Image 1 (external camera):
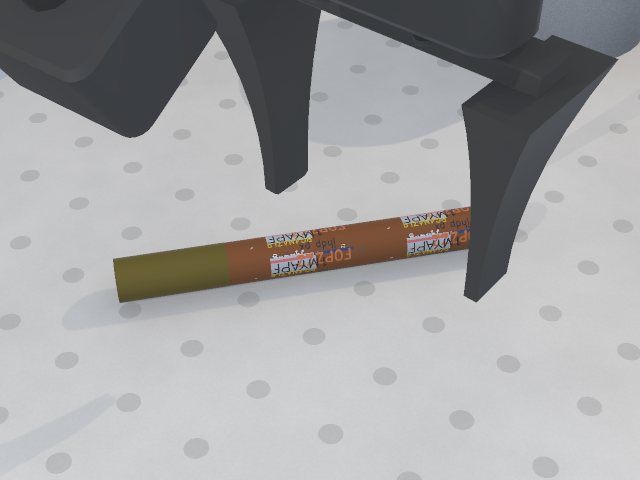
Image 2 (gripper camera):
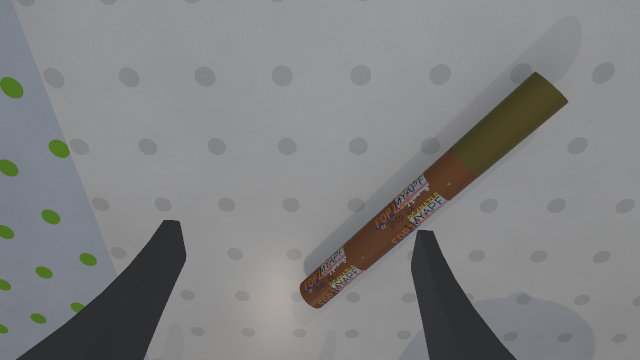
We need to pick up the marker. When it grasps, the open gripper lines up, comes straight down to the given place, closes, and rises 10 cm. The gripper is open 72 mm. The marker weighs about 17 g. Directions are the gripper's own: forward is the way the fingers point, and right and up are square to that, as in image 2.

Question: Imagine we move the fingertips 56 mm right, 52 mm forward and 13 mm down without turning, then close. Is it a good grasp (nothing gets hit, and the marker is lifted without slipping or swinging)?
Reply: Yes.

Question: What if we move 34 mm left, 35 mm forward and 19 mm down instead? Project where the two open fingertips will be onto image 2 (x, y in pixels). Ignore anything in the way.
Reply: (137, 216) and (310, 222)

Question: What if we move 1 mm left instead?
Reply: (179, 238) and (410, 247)
